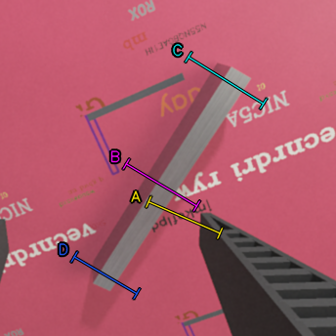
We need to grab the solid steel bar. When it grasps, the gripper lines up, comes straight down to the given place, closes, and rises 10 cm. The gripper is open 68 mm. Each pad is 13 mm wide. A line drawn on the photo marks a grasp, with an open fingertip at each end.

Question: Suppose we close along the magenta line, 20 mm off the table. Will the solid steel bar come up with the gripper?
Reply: Yes.
